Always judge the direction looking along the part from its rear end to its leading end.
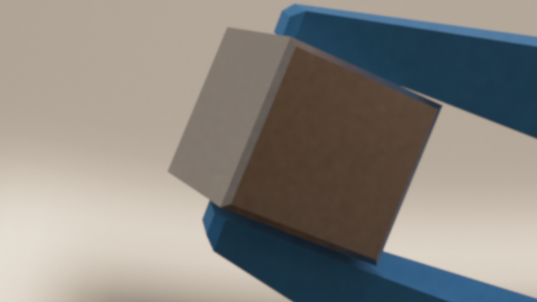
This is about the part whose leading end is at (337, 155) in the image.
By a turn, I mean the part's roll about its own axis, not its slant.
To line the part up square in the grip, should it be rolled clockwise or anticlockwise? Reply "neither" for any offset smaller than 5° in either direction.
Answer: neither

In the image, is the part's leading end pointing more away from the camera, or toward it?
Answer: Toward
